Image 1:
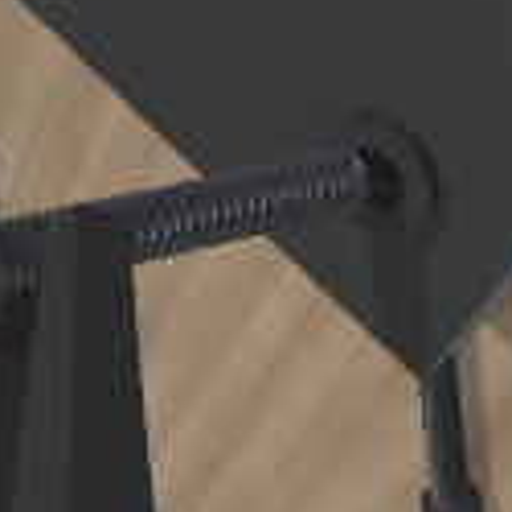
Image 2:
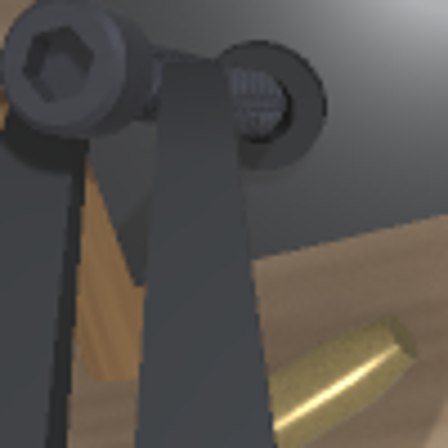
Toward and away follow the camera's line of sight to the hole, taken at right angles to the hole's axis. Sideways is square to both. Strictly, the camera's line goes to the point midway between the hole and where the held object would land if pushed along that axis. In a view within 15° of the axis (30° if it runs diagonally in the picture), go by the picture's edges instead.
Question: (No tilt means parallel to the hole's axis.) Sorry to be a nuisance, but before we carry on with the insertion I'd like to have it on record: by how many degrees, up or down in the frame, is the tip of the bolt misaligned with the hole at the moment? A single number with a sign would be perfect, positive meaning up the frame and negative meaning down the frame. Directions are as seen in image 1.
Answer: -20°
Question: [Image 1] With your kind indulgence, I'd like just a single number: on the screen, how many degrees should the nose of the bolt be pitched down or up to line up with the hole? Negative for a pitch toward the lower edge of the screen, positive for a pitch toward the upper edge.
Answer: +20°
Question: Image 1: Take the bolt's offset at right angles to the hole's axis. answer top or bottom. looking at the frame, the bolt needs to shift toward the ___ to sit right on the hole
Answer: bottom
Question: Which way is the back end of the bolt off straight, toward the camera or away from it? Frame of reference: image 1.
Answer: Away from the camera, by 7°.
